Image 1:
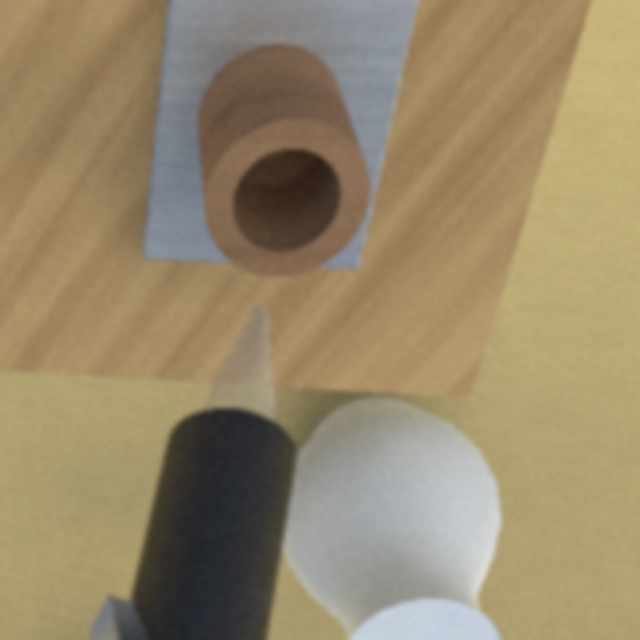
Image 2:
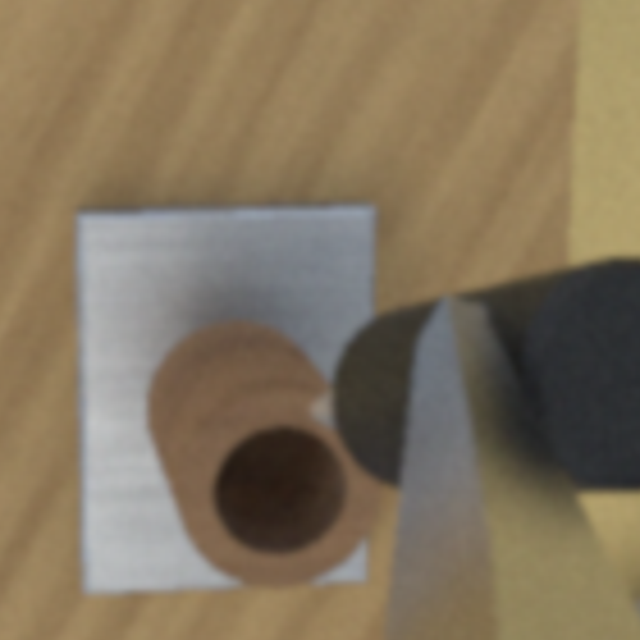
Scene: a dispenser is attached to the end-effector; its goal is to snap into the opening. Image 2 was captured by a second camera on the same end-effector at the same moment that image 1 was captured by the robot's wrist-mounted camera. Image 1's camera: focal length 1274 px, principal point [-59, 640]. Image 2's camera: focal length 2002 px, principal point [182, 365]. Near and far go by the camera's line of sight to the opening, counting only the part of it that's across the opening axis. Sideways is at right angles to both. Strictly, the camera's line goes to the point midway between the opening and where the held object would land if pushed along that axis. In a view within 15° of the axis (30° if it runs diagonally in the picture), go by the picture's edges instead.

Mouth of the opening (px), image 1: [286, 201]
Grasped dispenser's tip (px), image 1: [259, 312]
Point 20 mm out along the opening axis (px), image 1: [298, 260]
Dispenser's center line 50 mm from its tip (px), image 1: [202, 595]
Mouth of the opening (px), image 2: [280, 491]
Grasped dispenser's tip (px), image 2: [322, 410]
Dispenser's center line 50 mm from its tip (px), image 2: [528, 386]
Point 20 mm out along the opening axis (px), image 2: [313, 551]
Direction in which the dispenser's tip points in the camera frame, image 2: [-0.26, 0.06, 0.96]
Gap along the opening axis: 10.5 mm
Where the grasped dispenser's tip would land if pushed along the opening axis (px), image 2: [304, 384]
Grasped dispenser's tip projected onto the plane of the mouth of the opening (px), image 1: [254, 280]

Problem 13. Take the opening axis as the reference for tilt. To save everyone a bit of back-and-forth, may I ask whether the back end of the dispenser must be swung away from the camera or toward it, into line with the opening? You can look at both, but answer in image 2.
Away

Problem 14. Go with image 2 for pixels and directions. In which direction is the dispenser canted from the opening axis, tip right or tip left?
Left

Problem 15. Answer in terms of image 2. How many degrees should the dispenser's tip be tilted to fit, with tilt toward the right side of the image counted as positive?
17°

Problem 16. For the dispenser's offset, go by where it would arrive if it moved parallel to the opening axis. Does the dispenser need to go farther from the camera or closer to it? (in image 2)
Farther from the camera, by 9.1 mm.

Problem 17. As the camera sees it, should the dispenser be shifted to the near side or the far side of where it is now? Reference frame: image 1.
the near side
